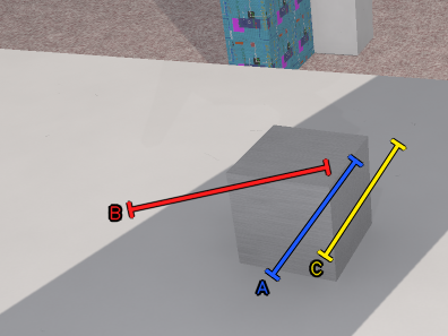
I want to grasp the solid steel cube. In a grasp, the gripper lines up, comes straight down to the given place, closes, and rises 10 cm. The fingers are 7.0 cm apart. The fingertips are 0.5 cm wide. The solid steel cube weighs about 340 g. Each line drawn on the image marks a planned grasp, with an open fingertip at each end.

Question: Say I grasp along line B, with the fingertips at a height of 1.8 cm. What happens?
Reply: A finger catches its edge, and pushes it aside.
